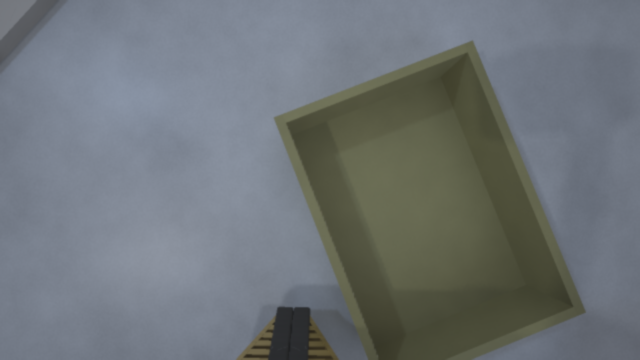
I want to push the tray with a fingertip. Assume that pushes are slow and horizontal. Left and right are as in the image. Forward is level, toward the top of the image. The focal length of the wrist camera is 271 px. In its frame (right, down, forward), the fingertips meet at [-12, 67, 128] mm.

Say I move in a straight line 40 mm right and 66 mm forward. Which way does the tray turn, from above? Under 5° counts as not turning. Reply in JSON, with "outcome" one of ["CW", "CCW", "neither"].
{"outcome": "CW"}
